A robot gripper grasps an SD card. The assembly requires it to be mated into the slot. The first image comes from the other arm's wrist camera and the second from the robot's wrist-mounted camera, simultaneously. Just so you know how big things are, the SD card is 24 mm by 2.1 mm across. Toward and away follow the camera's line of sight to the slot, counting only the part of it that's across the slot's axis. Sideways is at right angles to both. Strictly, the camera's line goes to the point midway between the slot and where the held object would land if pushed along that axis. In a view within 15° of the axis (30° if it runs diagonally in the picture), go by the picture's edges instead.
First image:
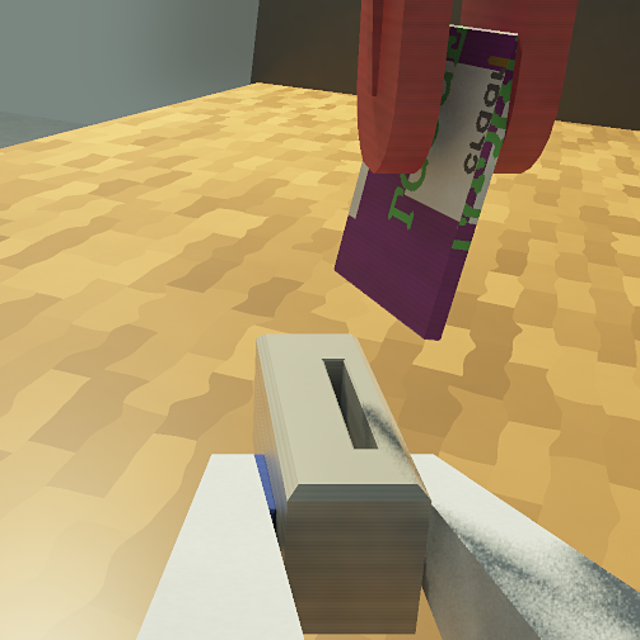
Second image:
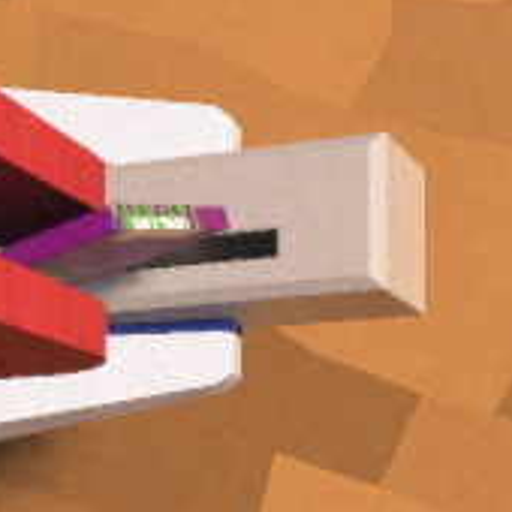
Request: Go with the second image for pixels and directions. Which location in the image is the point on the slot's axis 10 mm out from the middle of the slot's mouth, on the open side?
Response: (122, 235)
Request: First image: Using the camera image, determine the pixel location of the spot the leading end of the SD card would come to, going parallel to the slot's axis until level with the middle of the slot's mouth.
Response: (373, 399)
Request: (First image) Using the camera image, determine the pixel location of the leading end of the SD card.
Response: (381, 302)
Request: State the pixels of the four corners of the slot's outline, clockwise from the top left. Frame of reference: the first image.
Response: (323, 359), (343, 359), (379, 448), (354, 448)
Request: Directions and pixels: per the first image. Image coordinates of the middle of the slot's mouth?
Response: (348, 399)
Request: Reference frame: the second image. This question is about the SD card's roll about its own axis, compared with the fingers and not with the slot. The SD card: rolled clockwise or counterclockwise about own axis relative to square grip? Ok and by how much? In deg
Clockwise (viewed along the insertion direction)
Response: 15.2° counterclockwise
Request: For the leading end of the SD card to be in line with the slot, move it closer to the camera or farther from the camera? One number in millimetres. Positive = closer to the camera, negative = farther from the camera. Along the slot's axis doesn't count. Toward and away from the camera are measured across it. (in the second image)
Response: -2
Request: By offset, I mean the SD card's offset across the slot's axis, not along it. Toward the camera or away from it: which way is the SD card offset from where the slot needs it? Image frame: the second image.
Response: Toward
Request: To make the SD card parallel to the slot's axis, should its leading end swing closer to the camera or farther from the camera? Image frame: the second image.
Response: closer
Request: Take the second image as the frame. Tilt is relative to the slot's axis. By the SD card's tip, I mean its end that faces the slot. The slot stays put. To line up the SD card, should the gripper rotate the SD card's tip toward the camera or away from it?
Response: Rotate the tip 7.6° toward the camera.
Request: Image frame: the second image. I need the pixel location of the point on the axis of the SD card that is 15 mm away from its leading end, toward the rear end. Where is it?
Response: (57, 265)
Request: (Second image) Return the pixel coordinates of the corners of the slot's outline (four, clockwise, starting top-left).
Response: (48, 251), (276, 228), (276, 256), (49, 278)
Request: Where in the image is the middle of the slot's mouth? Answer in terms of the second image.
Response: (159, 253)
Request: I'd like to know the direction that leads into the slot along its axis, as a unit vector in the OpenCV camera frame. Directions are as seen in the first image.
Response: [0.00, 0.92, 0.39]
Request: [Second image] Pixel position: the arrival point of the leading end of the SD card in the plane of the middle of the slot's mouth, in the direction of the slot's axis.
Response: (160, 284)
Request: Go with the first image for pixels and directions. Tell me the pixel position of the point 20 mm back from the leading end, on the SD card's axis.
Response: (429, 137)
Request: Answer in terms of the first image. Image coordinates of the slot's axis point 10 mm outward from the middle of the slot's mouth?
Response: (354, 325)
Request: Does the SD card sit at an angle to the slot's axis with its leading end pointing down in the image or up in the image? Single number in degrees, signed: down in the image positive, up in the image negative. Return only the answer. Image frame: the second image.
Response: -8.6
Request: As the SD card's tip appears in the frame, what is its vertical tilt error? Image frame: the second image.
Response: Tip tilted up
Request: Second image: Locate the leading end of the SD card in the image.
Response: (112, 262)
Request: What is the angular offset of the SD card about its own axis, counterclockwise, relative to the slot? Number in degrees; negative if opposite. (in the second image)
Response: 15.0
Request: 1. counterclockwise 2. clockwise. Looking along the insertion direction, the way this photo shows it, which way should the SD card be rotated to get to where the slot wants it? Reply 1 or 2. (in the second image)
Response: 2
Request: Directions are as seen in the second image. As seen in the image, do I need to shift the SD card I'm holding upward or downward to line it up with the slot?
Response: upward
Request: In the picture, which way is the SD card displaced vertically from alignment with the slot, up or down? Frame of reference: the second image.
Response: Down
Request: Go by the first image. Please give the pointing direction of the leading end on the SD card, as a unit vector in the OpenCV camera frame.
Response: [-0.19, 0.92, 0.34]
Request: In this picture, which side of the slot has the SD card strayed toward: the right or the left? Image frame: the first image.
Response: It has strayed toward the right.
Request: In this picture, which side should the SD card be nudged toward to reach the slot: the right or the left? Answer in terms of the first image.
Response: It should be nudged toward the left.
